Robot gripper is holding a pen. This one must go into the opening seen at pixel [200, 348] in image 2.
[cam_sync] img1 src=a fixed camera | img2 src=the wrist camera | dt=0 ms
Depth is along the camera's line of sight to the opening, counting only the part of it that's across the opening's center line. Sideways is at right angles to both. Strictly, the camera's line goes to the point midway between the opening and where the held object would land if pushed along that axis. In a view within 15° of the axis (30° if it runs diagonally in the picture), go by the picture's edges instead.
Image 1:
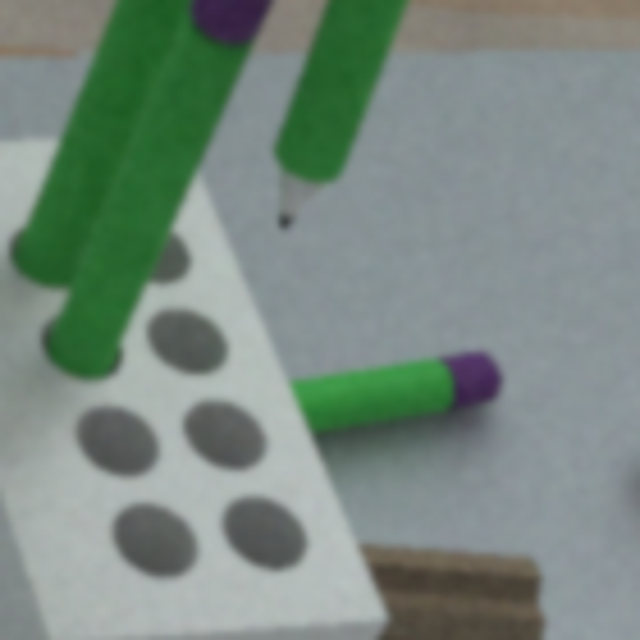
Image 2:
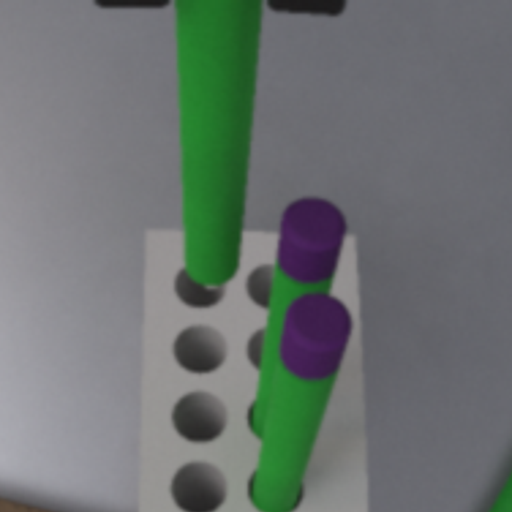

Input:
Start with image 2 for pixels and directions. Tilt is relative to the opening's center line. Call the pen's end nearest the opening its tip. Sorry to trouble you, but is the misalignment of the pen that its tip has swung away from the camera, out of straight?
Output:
Yes
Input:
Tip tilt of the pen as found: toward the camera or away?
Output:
As found, the tip is tilted 6° away from the camera.
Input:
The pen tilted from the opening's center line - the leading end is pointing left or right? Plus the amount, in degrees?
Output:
0°
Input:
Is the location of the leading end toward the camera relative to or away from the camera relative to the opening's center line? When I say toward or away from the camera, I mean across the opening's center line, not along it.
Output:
toward
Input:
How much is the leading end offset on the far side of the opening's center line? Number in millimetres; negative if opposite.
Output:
-4.8
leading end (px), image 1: [283, 227]
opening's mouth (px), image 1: [225, 434]
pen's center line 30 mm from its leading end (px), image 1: [354, 35]
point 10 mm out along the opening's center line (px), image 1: [249, 385]
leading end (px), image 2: [211, 288]
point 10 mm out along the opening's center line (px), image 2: [200, 326]
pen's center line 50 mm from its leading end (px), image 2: [216, 128]
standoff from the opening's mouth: 33.8 mm
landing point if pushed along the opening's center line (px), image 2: [208, 372]
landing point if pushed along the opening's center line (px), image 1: [199, 402]
